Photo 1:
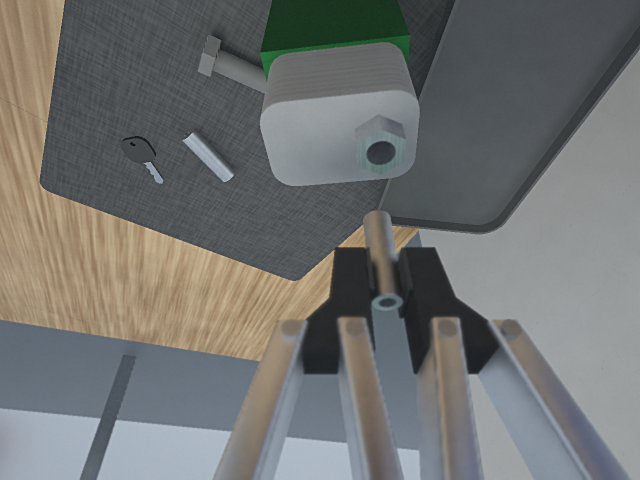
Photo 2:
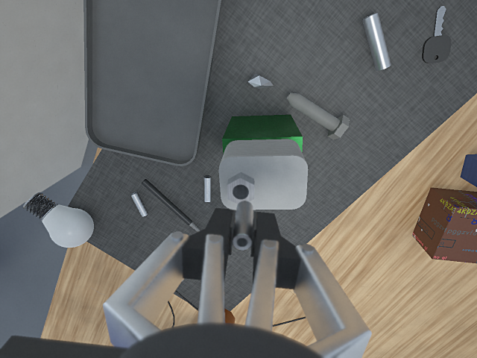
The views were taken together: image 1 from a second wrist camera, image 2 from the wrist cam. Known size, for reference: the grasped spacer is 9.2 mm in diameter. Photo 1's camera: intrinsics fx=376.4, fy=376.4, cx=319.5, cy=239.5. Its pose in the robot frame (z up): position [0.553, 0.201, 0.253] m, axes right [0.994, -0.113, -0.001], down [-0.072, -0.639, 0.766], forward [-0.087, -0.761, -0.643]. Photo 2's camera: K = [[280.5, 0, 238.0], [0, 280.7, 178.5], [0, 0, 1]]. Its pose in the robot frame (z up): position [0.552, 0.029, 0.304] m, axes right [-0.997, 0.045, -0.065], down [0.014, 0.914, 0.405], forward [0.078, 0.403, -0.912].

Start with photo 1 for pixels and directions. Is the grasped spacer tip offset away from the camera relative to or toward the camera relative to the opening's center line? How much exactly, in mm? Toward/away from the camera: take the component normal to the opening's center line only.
away, 4.2 mm
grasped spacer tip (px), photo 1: (376, 219)
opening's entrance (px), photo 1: (380, 153)
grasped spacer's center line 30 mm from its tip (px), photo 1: (386, 297)
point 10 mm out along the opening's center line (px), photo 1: (383, 170)
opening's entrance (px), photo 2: (240, 192)
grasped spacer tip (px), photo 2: (244, 207)
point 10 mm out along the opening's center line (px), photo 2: (239, 199)
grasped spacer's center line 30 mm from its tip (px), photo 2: (242, 240)
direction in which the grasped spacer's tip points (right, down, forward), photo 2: [0.06, -0.40, 0.91]
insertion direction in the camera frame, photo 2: [0.07, -0.40, 0.91]
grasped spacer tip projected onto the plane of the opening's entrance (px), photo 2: (246, 185)
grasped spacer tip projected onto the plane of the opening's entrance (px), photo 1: (369, 164)
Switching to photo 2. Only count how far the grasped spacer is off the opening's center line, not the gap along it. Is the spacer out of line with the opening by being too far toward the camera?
Yes
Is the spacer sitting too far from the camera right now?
No
